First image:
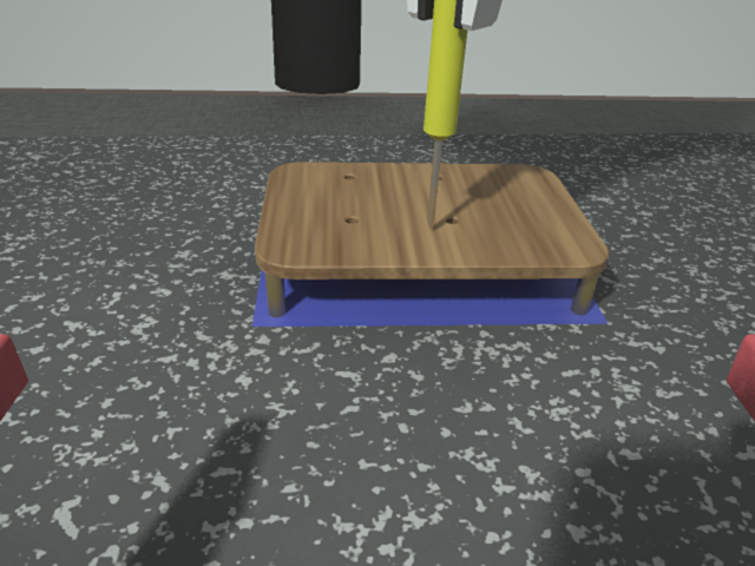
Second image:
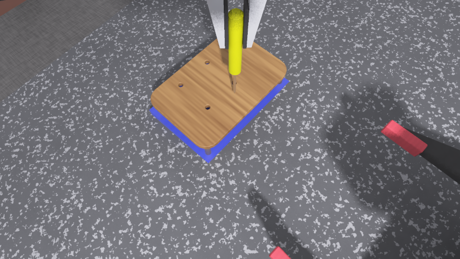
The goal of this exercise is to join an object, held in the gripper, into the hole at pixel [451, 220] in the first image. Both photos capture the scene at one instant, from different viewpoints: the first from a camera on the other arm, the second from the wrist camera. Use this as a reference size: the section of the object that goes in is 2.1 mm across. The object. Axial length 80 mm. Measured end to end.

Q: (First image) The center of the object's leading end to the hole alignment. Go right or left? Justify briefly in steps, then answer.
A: Tip at x=429, y=228, hole at x=451, y=220
Gap along the axis ≈ 1.4 mm
Pushed straight in, it lands at x=429, y=232
Its miss has a component of 20.9 px left
Scale that way ≈ 3.41 px/mm
Offset = 20.9 / 3.41 = 6.1 mm
Final answer: right
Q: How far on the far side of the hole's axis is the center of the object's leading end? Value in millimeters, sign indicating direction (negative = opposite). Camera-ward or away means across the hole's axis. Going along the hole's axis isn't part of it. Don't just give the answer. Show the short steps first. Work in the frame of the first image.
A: The first image: tip at x=429, y=228, hole at x=451, y=220
The second image: tip at x=234, y=93, hole at x=234, y=82
Let g be the gap along the axis, d the offset away from the first image's camera, and s the offset to the right in the first image
s ≈ -6.1 mm
In the first image it looks -3.0 mm out along the axis: 0.88 g + 0.48 d + 0.01 s = -3.0
In the second image it looks 0.4 mm across the axis (right is positive): -0.6 d + 0.8 s = 0.4
Solving: g = 1.5 mm, d = -8.8 mm
Final answer: -8.8
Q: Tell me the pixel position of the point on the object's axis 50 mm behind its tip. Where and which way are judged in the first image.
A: x=448, y=47
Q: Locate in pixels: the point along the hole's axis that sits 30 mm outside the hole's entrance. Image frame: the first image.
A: x=463, y=123
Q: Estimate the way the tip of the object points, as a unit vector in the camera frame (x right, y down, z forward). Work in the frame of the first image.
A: [-0.04, 0.82, 0.57]
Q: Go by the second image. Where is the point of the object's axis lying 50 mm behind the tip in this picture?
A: x=235, y=49
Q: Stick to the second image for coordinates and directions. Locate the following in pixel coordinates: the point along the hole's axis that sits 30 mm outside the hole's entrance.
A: x=234, y=58
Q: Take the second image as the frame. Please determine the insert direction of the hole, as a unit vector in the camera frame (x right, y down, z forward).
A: [0.00, 0.42, 0.91]
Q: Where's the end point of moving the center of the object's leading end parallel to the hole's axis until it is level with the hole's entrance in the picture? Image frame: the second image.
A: x=234, y=94
